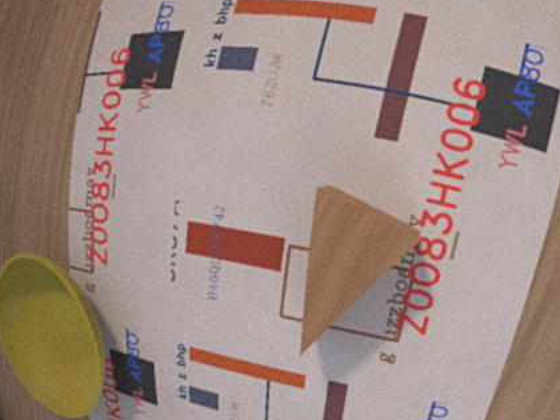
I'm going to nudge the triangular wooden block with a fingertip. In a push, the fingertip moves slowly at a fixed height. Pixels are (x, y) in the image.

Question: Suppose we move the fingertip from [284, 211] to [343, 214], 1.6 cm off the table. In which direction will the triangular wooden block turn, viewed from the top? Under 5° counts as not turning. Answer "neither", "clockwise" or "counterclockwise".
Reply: clockwise
